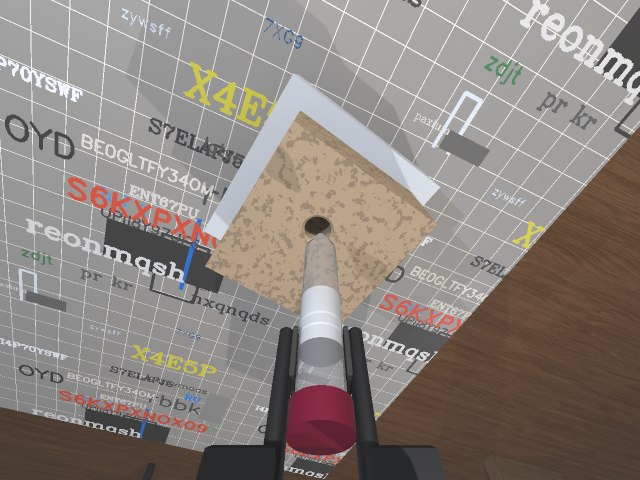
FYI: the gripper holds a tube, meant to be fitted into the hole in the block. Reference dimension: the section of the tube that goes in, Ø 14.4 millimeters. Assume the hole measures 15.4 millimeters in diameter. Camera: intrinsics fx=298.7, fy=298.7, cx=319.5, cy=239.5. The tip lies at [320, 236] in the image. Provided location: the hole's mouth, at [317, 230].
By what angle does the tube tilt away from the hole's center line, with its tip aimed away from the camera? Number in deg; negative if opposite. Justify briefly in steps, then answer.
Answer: Tip at [320, 236]
50 mm back along its center line: [320, 306]
If it were straight, that would be at [320, 299]
The difference has a component of 6.5 px away from the camera
At about 2.13 px/mm, that's 6.5 / 2.13 = 3.1 mm
Its rear end leans asin(3.1 / 50) = 4° that way, so its tip points towards the camera
So: -4

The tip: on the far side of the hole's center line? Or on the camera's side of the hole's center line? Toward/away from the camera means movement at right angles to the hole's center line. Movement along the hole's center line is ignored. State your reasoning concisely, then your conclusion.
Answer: Tip at [320, 236], hole at [317, 230]
Gap along the axis ≈ 18.5 mm
Pushed straight in, it lands at [320, 220]
Its miss has a component of 9.3 px towards the camera
Scale that way ≈ 1.59 px/mm
Offset = 9.3 / 1.59 = 5.8 mm
So: Camera's side

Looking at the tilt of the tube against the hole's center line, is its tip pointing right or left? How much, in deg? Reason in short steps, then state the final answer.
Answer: Tip at [320, 236]
50 mm back along its center line: [320, 306]
If it were straight, that would be at [320, 299]
The difference has a component of 0.3 px right
At about 2.74 px/mm, that's 0.3 / 2.74 = 0.1 mm
Its rear end leans asin(0.1 / 50) = 0° that way
So: 0 degrees

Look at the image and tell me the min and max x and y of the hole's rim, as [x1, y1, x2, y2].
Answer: [304, 217, 330, 241]

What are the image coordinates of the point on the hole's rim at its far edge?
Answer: [317, 241]

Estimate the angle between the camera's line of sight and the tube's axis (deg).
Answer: 31

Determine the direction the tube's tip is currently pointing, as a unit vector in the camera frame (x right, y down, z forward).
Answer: [0.00, -0.53, 0.85]

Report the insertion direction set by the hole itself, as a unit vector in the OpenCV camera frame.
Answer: [0.00, -0.48, 0.88]

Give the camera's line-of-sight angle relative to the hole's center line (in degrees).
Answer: 26
